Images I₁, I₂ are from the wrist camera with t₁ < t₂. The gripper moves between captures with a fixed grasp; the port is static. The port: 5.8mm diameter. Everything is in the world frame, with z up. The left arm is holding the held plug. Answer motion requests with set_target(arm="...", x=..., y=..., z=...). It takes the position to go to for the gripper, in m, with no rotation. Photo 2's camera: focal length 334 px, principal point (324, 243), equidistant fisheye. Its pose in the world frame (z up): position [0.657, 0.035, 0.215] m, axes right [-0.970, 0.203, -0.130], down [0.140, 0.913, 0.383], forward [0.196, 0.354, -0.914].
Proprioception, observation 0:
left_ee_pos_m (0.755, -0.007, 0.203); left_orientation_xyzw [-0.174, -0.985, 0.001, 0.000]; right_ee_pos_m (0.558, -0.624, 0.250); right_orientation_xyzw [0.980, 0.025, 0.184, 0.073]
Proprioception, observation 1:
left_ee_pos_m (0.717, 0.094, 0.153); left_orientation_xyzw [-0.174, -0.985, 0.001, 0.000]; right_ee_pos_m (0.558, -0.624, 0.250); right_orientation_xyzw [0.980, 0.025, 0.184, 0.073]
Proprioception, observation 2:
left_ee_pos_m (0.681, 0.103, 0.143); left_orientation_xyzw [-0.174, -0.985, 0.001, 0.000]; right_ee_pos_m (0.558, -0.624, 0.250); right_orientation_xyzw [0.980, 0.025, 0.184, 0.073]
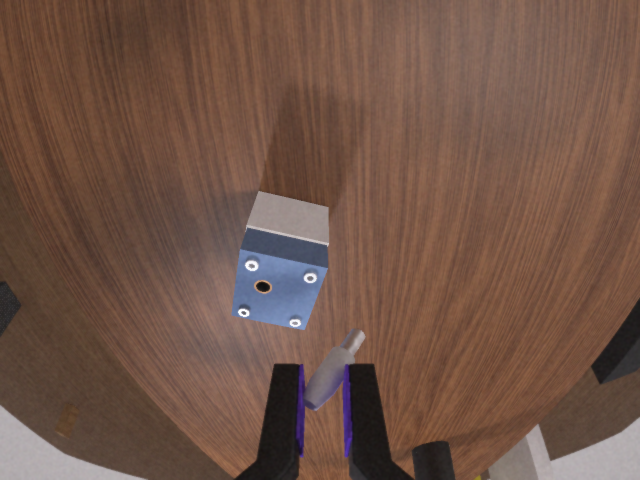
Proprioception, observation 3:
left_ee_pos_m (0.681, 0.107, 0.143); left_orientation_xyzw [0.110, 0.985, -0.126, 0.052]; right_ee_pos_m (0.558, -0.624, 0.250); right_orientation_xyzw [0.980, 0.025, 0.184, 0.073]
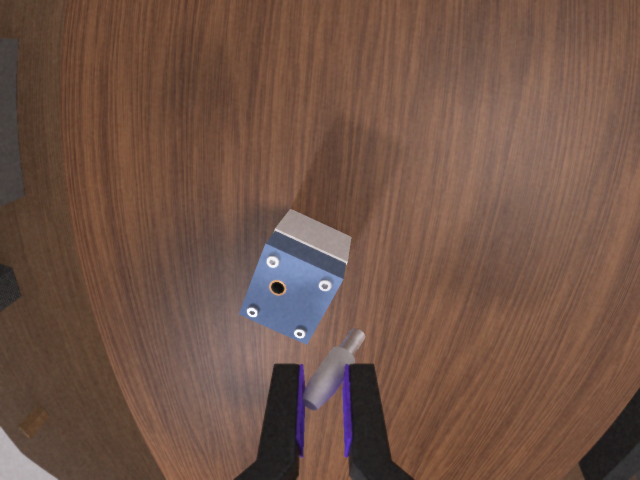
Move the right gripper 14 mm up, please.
set_target(arm="right", x=0.558, y=-0.624, z=0.264)
